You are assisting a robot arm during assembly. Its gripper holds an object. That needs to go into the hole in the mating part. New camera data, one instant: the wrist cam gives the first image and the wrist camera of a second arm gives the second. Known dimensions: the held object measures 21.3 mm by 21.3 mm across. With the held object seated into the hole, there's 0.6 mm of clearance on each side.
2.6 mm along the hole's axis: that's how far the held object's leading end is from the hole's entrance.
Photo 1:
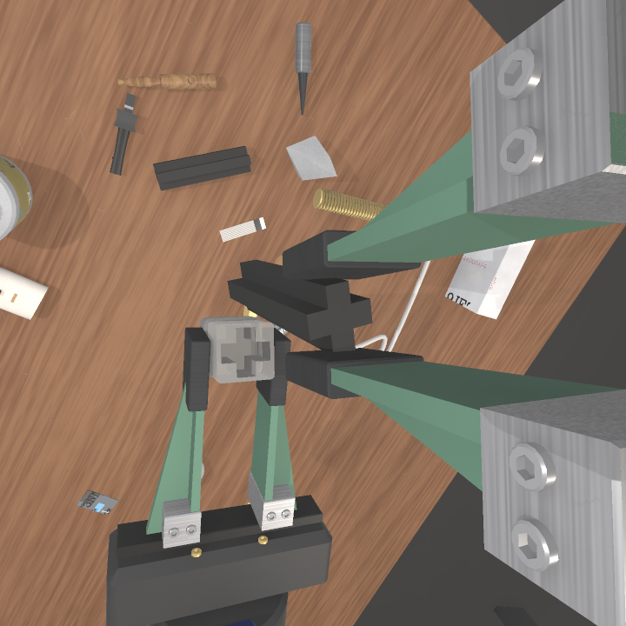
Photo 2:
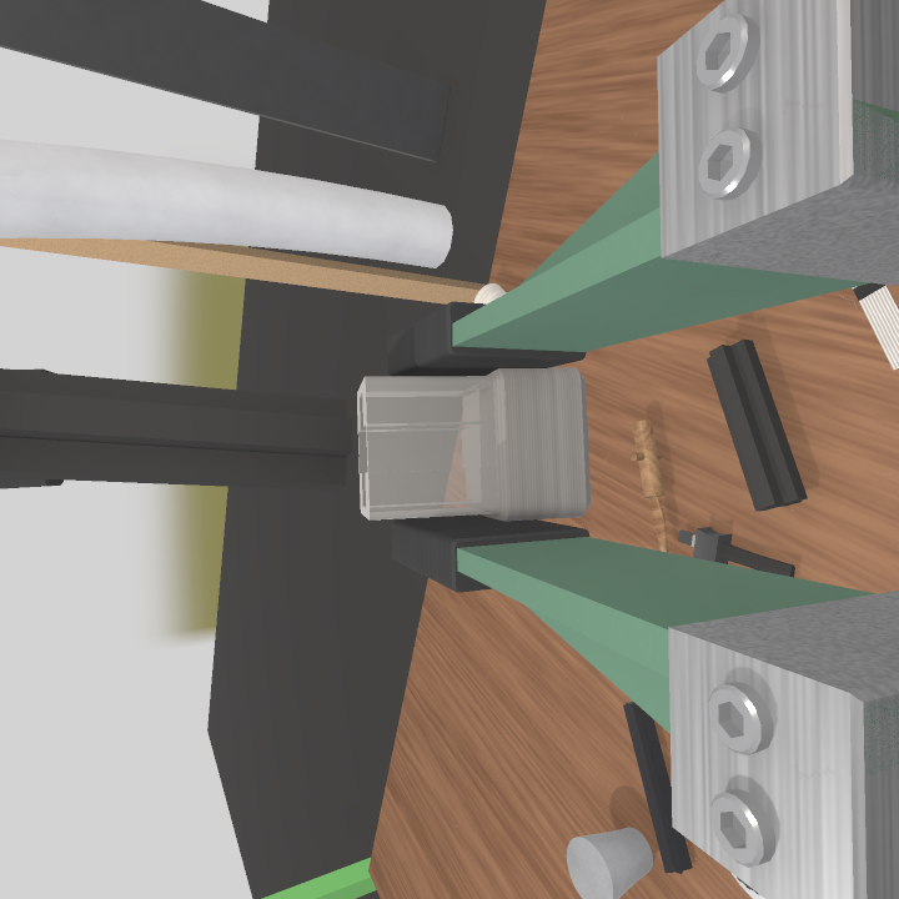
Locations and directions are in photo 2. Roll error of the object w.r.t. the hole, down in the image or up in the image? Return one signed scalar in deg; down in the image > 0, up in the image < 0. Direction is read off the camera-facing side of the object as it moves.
-11.1
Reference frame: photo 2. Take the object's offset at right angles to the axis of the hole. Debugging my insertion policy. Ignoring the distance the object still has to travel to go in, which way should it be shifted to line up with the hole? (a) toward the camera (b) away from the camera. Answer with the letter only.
a
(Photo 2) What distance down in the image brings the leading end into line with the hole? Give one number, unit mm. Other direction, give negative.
1.2
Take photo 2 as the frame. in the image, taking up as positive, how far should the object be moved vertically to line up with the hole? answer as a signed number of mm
-1.2 mm
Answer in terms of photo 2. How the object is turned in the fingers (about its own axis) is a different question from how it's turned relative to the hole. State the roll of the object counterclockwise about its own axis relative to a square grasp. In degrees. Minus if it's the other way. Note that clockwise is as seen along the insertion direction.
11.8
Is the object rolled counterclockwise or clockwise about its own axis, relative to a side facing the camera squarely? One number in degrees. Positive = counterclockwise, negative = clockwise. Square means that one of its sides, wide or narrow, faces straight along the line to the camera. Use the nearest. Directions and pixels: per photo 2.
14.4
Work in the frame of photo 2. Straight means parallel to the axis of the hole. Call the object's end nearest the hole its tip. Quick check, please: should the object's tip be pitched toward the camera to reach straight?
Yes
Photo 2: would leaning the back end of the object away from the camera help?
yes
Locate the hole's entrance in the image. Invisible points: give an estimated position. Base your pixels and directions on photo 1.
(246, 352)
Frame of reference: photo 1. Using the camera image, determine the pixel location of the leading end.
(251, 284)
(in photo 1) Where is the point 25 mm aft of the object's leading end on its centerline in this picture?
(272, 292)
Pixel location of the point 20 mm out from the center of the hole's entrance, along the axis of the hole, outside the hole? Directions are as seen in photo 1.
(257, 357)
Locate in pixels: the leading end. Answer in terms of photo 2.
(343, 445)
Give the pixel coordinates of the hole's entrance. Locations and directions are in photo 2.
(362, 450)
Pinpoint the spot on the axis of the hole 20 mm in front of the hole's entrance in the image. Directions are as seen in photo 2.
(259, 453)
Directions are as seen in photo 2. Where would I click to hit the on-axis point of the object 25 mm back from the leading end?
(237, 438)
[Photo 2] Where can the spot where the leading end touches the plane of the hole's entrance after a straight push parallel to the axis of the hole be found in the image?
(354, 445)
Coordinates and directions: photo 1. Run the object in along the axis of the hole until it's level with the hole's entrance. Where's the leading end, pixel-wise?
(250, 284)
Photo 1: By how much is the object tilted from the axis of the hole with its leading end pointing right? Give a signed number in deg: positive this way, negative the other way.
-5.0
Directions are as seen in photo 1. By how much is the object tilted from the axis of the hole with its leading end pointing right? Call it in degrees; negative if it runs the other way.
-5.0
